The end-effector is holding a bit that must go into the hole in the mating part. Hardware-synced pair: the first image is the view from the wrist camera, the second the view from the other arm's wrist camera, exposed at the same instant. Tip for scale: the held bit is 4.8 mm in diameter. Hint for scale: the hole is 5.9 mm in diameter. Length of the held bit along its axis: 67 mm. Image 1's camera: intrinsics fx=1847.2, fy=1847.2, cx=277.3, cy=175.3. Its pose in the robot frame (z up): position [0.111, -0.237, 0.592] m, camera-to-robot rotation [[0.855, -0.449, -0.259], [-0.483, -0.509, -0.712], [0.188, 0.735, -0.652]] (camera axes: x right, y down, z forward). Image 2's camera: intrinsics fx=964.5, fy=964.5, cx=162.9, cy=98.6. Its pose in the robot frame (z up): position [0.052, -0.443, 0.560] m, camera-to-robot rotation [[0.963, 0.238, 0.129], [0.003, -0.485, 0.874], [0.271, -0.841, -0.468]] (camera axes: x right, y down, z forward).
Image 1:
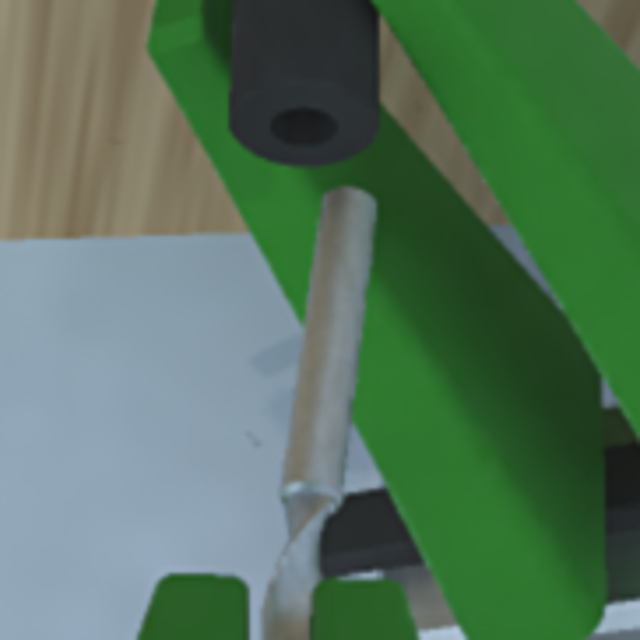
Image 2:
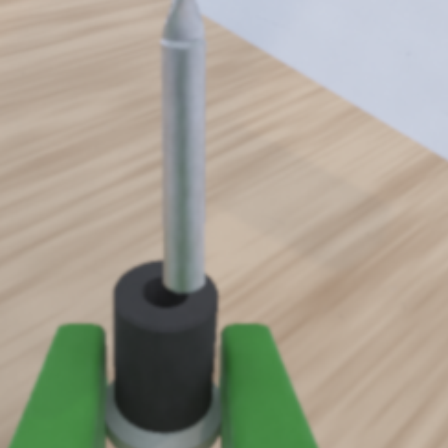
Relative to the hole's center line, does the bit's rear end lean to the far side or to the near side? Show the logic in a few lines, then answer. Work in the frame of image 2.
Leading end at x=184, y=284
30 mm back along its center line: x=183, y=38
If it were straight, that would be at x=192, y=55
The difference has a component of 20.3 px to the far side
At about 4.39 px/mm, that's 20.3 / 4.39 = 4.6 mm
Its rear end leans asin(4.6 / 30) = 9° that way, so its leading end points to the near side
=> Far side
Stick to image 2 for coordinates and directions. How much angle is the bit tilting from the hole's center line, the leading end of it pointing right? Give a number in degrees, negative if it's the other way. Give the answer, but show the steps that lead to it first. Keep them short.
Leading end at x=184, y=284
30 mm back along its center line: x=183, y=38
If it were straight, that would be at x=192, y=55
The difference has a component of 9.6 px left
At about 9.68 px/mm, that's 9.6 / 9.68 = 1.0 mm
Its rear end leans asin(1.0 / 30) = 2° that way, so its leading end points right
=> 2
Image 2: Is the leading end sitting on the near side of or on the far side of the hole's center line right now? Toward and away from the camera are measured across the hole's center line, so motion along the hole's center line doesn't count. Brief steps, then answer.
Image 2: leading end at x=184, y=284, hole at x=165, y=292
Image 1: leading end at x=349, y=201, hole at x=303, y=127
Let g be the gap along the axis, d the offset away from image 2's camera, and s the offset to the right in image 2
s ≈ 2.2 mm
In image 2 it looks 1.0 mm out along the axis: 0.75 g + 0.66 d - 0.01 s = 1.0
In image 1 it looks 6.3 mm out along the axis: 0.82 g - 0.51 d - 0.26 s = 6.3
Solving: g = 5.5 mm, d = -4.7 mm
=> Near side
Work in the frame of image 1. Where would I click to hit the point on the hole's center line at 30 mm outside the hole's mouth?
x=296, y=443
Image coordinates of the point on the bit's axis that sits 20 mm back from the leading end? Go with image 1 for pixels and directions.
x=324, y=393
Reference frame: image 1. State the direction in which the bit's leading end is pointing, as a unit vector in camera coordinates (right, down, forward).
[0.13, -0.75, 0.65]
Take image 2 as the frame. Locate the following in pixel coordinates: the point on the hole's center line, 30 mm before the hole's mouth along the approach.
x=171, y=79
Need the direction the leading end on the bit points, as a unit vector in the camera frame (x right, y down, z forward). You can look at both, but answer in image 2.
[0.01, 0.93, 0.36]
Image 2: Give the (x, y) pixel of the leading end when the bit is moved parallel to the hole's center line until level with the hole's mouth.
x=182, y=319
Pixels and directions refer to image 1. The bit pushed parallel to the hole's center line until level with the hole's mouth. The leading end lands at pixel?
x=350, y=149
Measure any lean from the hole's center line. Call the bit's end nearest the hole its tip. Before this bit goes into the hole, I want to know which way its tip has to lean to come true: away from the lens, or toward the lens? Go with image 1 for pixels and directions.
Toward the lens
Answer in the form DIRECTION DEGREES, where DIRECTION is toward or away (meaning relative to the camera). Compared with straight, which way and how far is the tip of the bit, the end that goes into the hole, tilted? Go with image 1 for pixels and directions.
away 7
